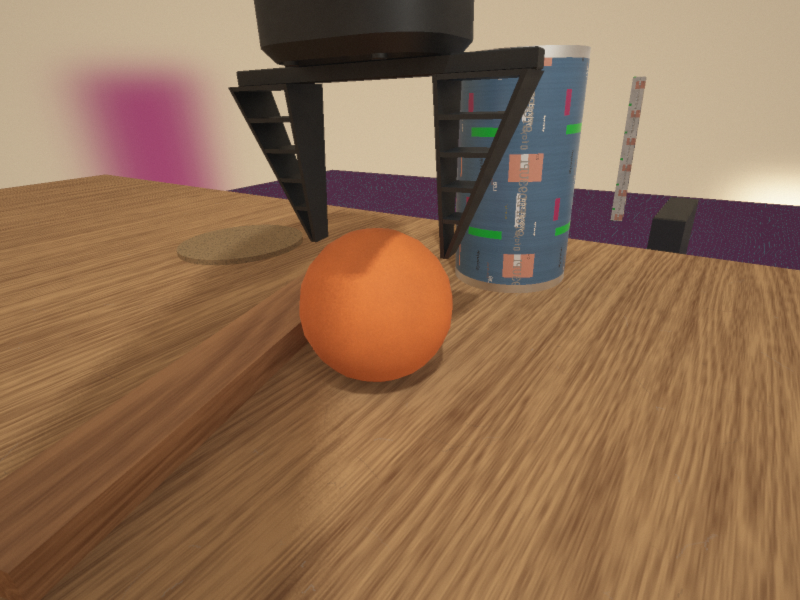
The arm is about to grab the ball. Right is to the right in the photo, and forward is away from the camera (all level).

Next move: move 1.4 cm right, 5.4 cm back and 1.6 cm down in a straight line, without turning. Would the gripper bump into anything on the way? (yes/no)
yes
